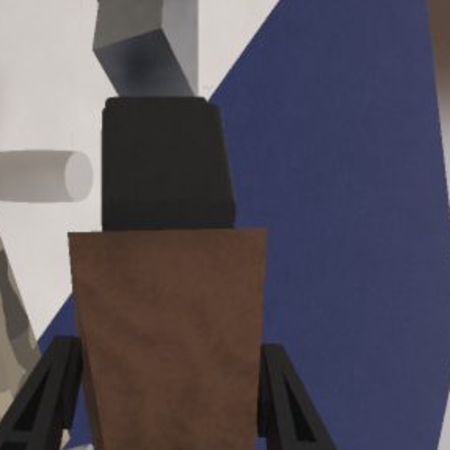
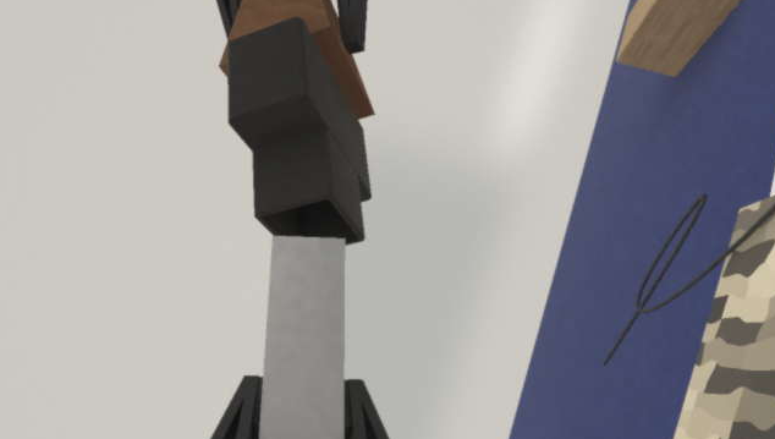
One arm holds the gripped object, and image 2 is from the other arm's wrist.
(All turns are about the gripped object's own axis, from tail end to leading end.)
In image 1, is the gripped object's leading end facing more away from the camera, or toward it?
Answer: Away

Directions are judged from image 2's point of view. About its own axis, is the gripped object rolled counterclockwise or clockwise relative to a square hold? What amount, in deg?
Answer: 0°
